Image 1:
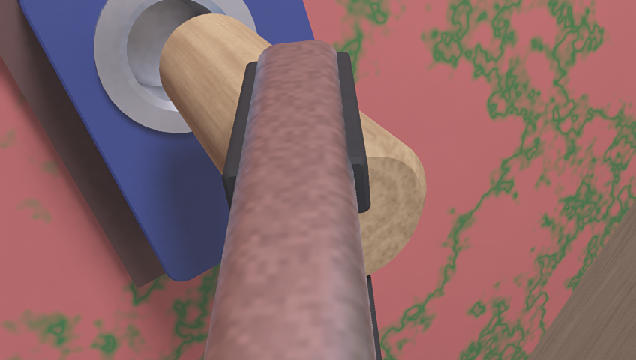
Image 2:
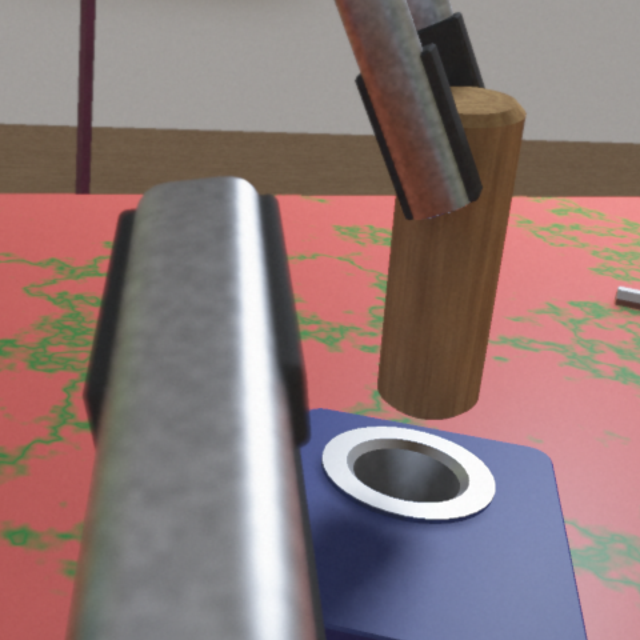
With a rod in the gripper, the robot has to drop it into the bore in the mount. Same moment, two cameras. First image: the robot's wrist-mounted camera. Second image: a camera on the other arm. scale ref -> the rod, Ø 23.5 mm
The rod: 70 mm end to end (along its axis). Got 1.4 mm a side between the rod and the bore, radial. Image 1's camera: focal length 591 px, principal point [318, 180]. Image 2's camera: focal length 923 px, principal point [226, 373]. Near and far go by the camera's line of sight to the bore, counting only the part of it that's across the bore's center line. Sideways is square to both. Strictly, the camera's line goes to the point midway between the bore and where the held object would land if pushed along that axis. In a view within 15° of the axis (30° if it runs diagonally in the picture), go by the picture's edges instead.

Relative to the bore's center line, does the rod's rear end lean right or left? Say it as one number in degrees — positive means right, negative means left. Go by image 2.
-4
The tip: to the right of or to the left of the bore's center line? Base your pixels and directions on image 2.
right
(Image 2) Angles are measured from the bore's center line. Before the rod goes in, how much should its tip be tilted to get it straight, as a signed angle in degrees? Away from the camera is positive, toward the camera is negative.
-8°
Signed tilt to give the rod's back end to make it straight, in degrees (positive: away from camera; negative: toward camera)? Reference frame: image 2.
+8°
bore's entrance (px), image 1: [181, 52]
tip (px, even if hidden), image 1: [209, 64]
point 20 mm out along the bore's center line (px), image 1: [205, 65]
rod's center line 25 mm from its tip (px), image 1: [247, 103]
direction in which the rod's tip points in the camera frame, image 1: [-0.44, -0.46, 0.78]
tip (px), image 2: [426, 396]
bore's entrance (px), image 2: [407, 468]
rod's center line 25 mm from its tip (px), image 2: [439, 302]
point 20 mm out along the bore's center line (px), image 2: [423, 396]
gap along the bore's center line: 20.2 mm
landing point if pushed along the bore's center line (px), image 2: [411, 469]
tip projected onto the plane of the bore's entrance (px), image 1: [184, 51]
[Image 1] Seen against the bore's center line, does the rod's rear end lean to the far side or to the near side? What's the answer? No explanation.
far side
